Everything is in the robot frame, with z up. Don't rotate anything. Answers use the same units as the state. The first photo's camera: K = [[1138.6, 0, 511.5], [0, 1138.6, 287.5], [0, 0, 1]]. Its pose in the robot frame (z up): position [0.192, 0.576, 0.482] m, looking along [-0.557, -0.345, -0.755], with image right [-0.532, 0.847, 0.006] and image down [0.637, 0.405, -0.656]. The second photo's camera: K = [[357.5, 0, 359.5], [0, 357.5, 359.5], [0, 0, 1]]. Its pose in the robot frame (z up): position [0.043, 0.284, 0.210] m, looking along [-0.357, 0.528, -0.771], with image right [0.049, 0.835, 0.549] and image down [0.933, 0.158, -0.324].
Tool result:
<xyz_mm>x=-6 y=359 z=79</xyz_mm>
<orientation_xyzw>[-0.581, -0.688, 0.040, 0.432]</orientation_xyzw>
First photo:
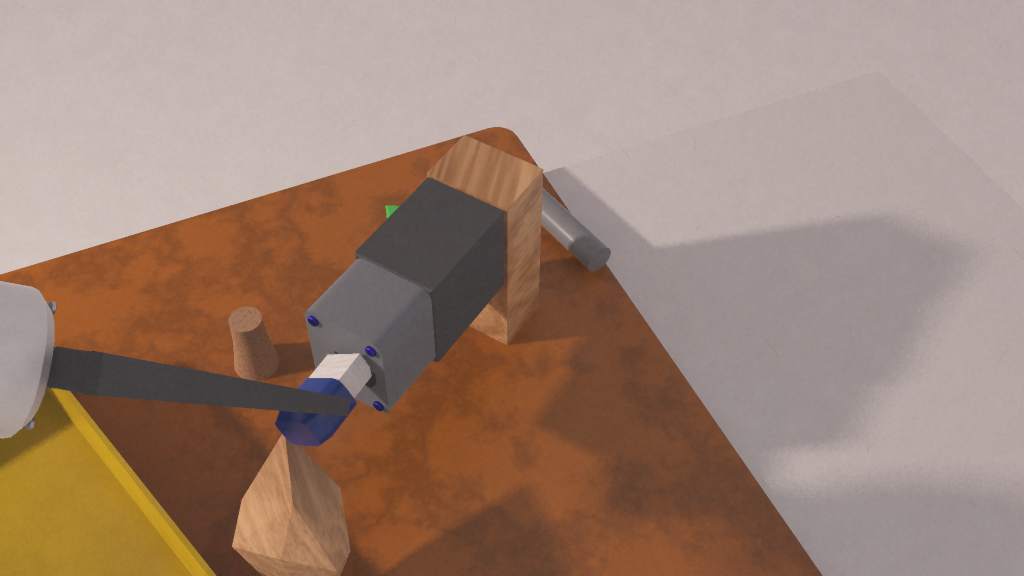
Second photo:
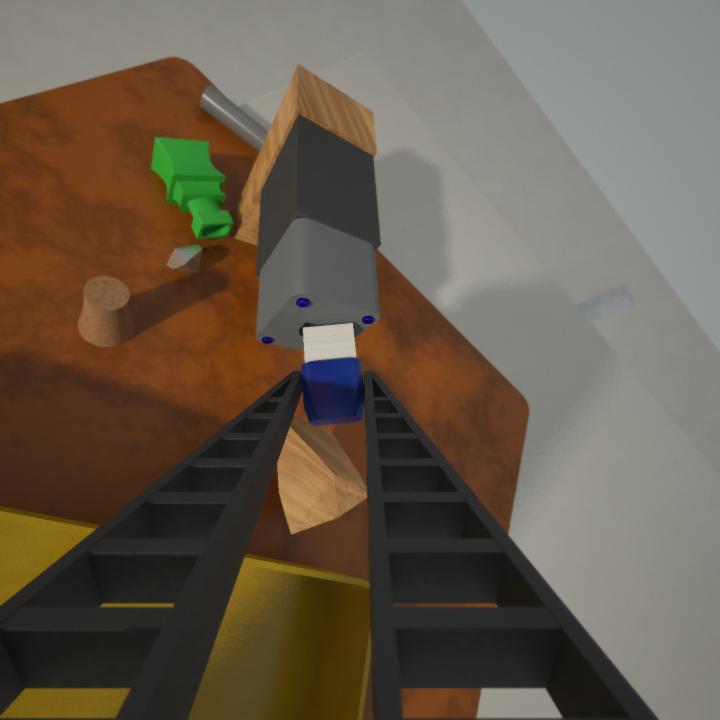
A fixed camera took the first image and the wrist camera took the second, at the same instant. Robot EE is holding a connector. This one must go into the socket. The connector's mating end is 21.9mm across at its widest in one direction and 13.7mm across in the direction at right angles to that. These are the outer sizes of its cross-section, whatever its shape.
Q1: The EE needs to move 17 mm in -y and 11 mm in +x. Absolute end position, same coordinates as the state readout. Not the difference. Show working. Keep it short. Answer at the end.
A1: Now at x=-6 y=359 z=79
Move by x=11 y=-17 z=0
x: -6 + 11 = 5
y: 359 - 17 = 342
z: 79 + 0 = 79
Final answer: x=5 y=342 z=79
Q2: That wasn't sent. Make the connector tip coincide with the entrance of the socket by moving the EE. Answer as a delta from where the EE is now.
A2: x=-2 y=0 z=-7
